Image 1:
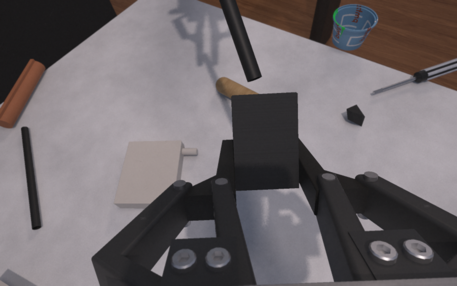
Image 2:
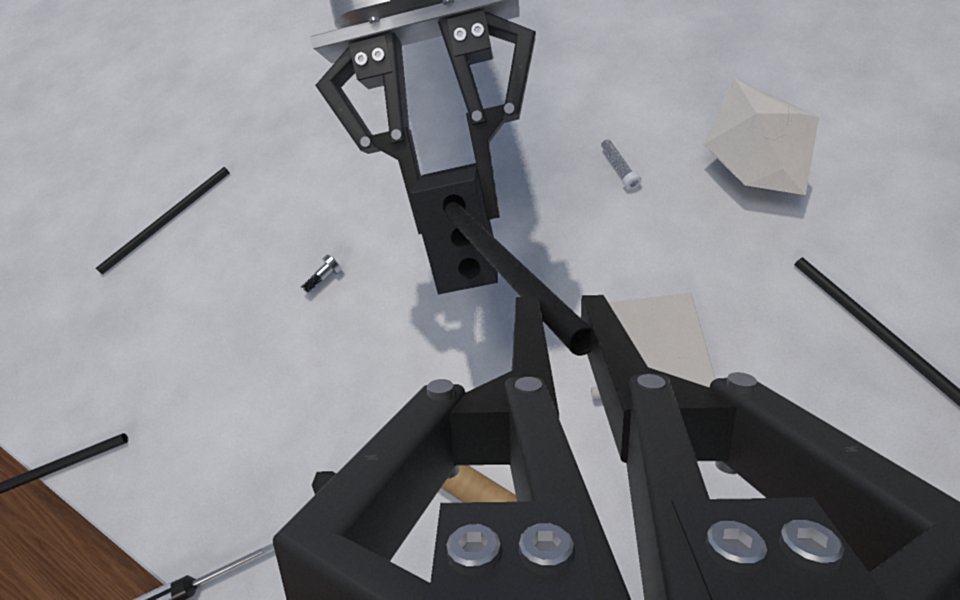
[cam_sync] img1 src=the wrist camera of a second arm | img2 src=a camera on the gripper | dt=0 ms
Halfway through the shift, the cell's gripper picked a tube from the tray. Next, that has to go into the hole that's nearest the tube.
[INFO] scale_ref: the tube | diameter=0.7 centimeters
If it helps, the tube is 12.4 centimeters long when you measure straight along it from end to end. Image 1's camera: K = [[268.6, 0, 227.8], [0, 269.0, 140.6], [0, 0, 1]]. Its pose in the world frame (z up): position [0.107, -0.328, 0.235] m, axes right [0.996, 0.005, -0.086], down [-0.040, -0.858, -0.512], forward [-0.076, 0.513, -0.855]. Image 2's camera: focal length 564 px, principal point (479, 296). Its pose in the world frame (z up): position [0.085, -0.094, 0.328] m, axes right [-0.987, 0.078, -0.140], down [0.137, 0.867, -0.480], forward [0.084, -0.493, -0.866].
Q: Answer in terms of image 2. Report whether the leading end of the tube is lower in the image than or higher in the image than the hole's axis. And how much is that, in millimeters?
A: Lower, 0.3 mm

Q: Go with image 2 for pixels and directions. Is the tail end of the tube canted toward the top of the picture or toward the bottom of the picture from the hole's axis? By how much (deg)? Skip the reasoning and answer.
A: 0°

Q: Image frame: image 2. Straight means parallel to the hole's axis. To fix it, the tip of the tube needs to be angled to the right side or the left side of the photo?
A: It needs to be angled to the right side.

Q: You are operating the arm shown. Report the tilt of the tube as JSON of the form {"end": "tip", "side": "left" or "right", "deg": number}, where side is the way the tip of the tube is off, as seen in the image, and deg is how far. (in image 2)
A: {"end": "tip", "side": "left", "deg": 17}

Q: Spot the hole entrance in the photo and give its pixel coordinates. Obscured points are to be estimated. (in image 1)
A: (255, 94)

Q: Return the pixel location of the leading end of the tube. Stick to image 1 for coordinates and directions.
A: (254, 79)

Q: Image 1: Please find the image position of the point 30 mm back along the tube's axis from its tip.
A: (232, 15)

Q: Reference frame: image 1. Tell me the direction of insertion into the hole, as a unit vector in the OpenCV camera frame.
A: [0.05, 0.99, 0.13]

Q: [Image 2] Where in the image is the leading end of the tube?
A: (453, 210)

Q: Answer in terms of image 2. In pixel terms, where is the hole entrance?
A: (454, 205)

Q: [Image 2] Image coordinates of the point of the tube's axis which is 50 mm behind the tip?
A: (487, 245)

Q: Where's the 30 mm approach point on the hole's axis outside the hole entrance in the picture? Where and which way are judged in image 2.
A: (448, 224)

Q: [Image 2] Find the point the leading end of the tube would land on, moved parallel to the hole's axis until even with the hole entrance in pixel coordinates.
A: (454, 206)

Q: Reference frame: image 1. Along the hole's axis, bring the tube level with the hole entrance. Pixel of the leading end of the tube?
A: (255, 94)
